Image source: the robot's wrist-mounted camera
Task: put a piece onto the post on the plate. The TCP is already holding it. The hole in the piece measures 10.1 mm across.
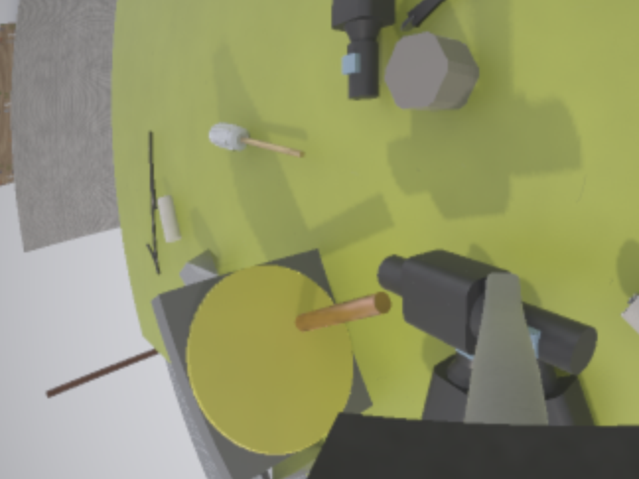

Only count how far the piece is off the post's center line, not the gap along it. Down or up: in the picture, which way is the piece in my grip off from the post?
up
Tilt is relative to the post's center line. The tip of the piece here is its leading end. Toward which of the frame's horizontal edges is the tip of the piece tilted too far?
Toward the top edge
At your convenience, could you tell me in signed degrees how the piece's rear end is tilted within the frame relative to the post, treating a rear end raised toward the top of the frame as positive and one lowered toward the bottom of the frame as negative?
-25°
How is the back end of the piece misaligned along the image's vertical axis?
Tilted down
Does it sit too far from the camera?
No.
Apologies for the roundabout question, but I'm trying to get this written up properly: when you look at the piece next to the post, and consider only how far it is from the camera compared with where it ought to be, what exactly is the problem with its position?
It's too close to the camera
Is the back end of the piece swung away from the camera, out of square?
No
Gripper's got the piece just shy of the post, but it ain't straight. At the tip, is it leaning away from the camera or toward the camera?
Away
